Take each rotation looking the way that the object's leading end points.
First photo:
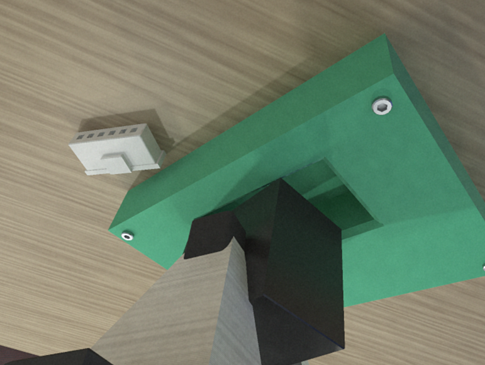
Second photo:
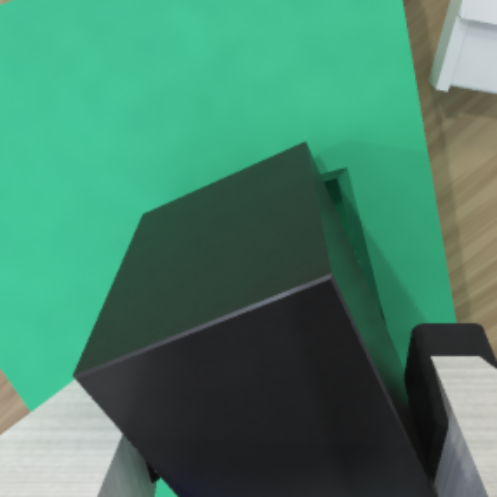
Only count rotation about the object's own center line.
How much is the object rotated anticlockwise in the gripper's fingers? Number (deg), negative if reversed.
24
